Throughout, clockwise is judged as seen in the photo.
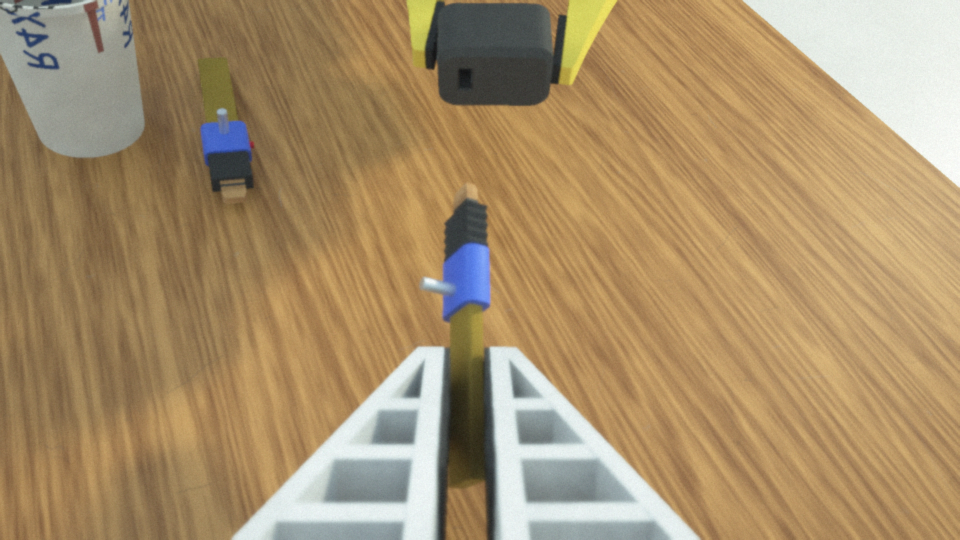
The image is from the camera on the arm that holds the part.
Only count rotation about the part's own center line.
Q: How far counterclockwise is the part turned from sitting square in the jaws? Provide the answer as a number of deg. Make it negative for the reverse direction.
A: -28
